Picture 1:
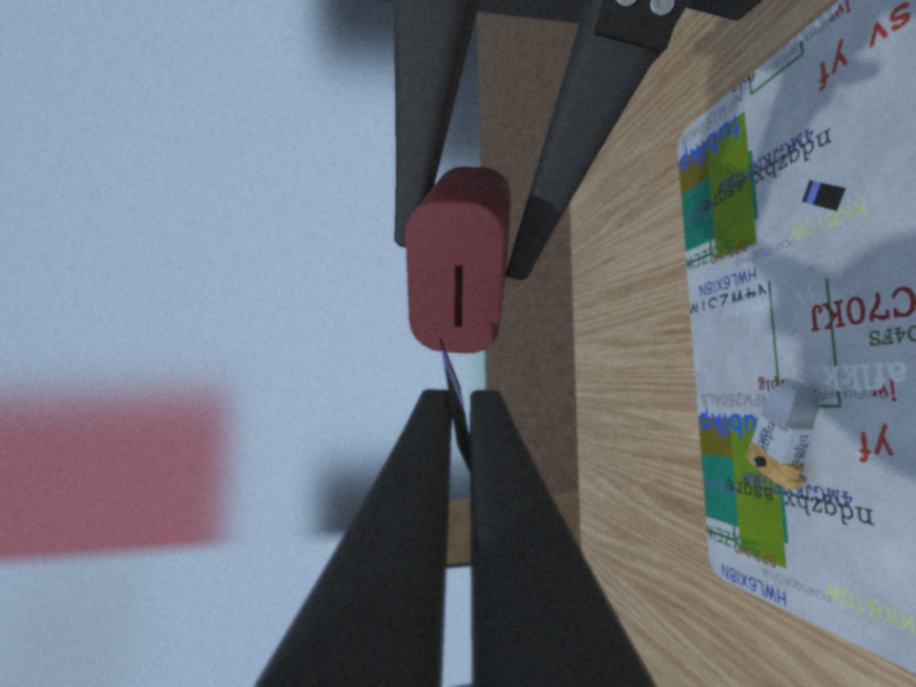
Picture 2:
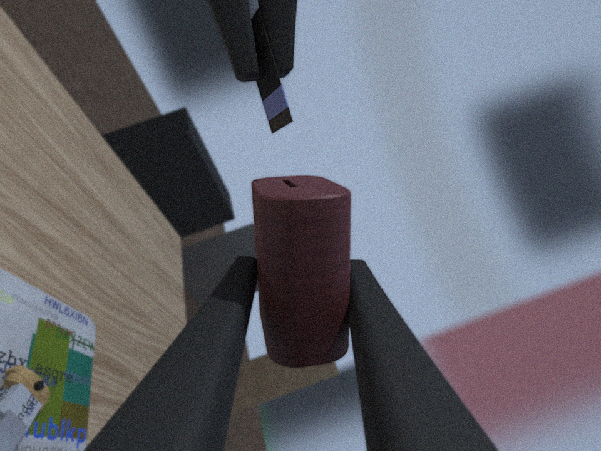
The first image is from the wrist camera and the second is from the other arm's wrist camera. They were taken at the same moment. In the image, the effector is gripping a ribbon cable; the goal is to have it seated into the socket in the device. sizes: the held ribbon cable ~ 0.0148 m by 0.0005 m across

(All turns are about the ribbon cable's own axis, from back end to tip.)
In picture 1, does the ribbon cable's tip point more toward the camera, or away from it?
Away
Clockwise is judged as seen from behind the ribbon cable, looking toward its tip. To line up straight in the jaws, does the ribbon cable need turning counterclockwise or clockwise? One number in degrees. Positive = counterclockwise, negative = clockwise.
-17
